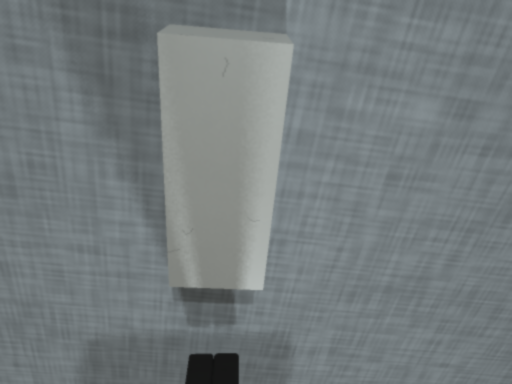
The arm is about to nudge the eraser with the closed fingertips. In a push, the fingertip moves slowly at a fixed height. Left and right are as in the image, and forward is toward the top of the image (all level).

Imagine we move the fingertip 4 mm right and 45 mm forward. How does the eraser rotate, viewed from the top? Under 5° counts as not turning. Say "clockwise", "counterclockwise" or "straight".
straight

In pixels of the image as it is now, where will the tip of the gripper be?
(218, 242)

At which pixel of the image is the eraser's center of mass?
(221, 172)
